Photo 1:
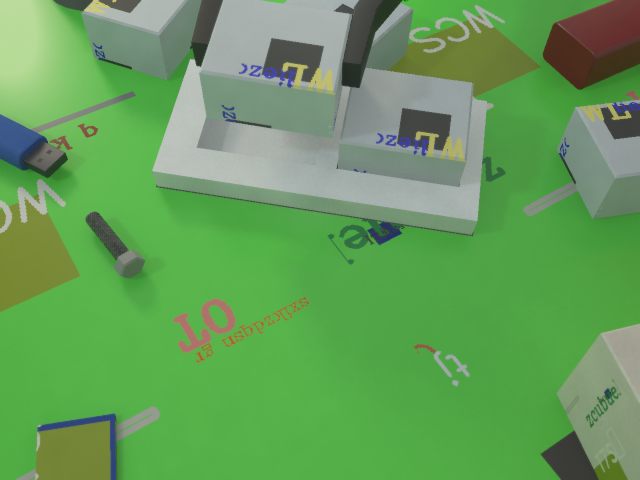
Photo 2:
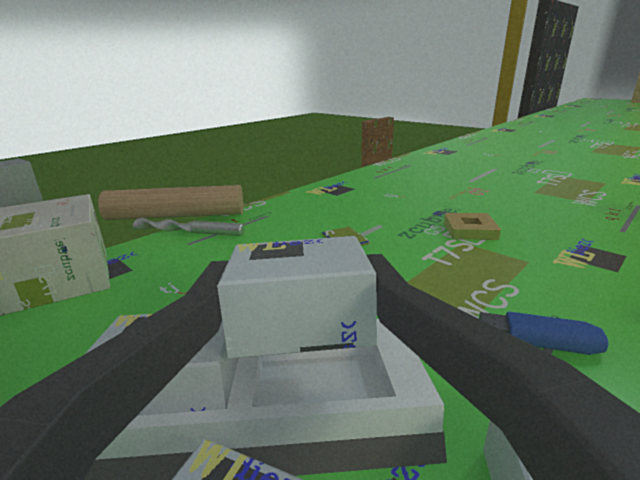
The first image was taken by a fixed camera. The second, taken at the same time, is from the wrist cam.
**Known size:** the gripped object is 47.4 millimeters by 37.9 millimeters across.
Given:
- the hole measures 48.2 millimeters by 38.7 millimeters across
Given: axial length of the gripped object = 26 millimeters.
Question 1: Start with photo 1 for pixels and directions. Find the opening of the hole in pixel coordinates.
(266, 117)

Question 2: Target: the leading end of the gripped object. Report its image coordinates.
(279, 90)

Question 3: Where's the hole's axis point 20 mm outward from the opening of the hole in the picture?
(263, 85)

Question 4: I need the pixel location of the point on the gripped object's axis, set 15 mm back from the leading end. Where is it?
(278, 63)

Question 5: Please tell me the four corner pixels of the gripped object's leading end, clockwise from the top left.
(231, 46), (345, 64), (330, 137), (209, 118)

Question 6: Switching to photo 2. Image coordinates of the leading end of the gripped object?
(302, 324)

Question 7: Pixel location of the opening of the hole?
(320, 366)

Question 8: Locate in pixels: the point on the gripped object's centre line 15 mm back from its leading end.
(299, 286)

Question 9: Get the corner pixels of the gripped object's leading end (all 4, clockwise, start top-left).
(245, 306), (356, 297), (373, 346), (231, 358)

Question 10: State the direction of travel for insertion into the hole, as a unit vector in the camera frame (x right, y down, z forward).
[0.03, 0.96, 0.29]

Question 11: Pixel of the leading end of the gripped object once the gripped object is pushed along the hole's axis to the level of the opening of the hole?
(304, 367)

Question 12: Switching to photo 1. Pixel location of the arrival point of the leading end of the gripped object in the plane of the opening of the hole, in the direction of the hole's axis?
(281, 120)

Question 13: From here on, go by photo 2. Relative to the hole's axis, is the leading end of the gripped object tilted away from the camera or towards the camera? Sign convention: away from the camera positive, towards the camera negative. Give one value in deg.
0

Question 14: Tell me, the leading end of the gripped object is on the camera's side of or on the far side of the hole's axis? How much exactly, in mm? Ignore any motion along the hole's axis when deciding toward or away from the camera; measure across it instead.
0.1 mm to the camera's side

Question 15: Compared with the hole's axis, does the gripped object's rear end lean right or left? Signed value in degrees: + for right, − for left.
-1

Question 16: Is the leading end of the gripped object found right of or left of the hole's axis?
Left
